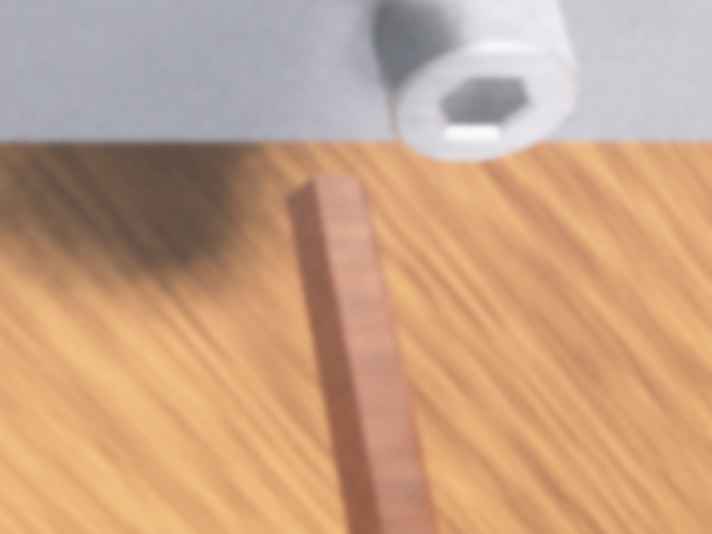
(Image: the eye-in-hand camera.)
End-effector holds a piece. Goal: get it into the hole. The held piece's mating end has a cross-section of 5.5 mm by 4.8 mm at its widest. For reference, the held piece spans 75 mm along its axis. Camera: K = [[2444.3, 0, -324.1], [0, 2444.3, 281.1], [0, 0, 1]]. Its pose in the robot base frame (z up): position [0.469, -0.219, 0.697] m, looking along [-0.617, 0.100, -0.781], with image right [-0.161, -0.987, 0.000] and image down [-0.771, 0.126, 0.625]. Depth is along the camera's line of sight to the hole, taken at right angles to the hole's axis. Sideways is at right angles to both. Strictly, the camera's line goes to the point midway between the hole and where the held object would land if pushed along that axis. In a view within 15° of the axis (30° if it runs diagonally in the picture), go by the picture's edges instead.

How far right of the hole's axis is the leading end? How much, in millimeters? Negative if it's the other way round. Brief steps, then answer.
Leading end at (326, 194), hole at (484, 107)
Gap along the axis ≈ 8.5 mm
Pushed straight in, it lands at (306, 95)
Its miss has a component of 170.3 px left
Scale that way ≈ 15.47 px/mm
Offset = 170.3 / 15.47 = 11.0 mm
Answer: -11.0

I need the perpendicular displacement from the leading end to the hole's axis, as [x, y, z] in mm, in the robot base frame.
[-3.2, -11.9, -0.3]

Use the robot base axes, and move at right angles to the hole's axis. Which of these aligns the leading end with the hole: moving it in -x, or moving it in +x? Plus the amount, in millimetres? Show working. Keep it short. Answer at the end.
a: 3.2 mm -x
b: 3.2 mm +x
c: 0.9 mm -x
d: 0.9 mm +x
Move right ≈ 11.0 mm, along [0.19, -0.98, 0.10]
Move away from the camera ≈ 5.6 mm, along [-0.95, -0.21, -0.25]
x: 11.0 × 0.19 + 5.6 × -0.95 = -3.2 mm
Answer: a

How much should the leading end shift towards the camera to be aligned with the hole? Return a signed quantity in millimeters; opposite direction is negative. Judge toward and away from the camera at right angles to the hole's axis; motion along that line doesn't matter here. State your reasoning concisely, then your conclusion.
Leading end at (326, 194), hole at (484, 107)
Gap along the axis ≈ 8.5 mm
Pushed straight in, it lands at (306, 95)
Its miss has a component of 51.0 px towards the camera
Scale that way ≈ 9.16 px/mm
Offset = 51.0 / 9.16 = 5.6 mm
Answer: -5.6

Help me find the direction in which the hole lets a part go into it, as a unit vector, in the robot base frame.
[0.26, -0.04, -0.96]

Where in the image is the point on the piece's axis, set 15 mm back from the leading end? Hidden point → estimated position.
(364, 385)

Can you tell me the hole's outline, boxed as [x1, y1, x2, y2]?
[439, 80, 529, 132]

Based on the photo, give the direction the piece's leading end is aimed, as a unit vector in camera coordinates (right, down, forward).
[0.00, -0.81, 0.59]
